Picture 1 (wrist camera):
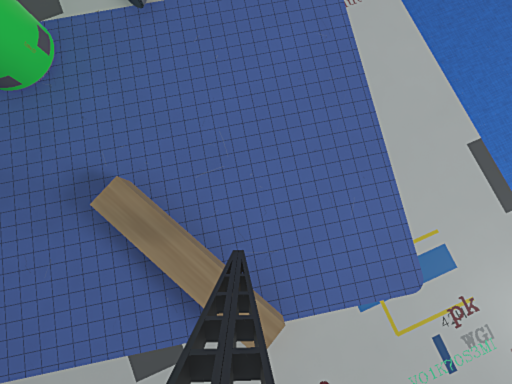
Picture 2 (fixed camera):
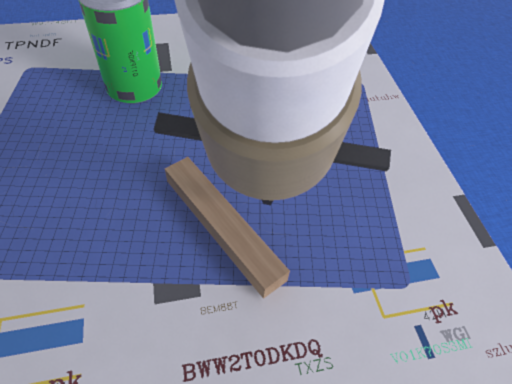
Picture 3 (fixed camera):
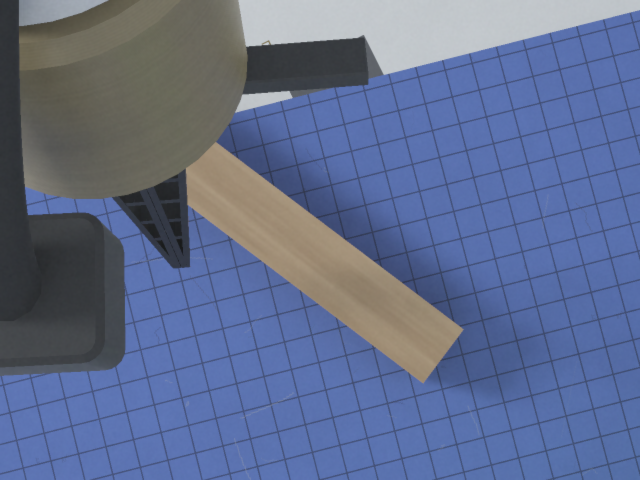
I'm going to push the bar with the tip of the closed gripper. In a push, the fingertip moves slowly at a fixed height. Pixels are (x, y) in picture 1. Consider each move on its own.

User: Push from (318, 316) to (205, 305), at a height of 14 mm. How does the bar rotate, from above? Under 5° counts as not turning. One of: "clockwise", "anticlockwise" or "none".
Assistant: clockwise

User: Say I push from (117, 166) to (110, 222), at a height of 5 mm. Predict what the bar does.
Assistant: It slides, and turns counterclockwise by about 15° (seen from above).

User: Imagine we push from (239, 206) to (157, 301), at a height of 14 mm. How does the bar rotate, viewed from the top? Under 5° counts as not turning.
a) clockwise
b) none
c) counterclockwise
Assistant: a
